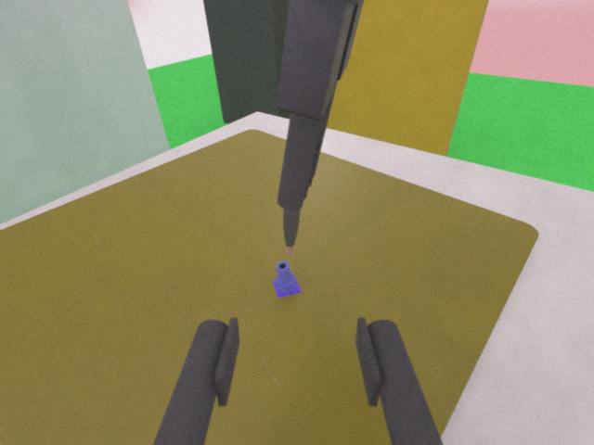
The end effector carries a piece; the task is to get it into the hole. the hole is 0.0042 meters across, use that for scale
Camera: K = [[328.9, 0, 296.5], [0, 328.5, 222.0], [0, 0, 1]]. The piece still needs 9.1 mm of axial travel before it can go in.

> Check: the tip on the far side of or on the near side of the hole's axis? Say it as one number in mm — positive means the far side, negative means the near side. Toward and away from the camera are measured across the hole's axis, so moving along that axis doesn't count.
-2
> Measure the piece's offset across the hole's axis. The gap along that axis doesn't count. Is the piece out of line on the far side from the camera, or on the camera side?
On the camera side, 2 mm.
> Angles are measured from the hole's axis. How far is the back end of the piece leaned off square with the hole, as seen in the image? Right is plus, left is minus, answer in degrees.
7°
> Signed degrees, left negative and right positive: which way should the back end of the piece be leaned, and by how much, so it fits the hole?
-7°
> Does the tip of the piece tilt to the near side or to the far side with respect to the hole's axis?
far side
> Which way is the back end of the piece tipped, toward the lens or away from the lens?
Toward the lens
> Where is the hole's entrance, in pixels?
(282, 265)
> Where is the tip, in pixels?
(289, 255)
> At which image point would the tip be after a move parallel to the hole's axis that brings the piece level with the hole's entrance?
(290, 266)
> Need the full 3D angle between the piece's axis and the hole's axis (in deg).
12
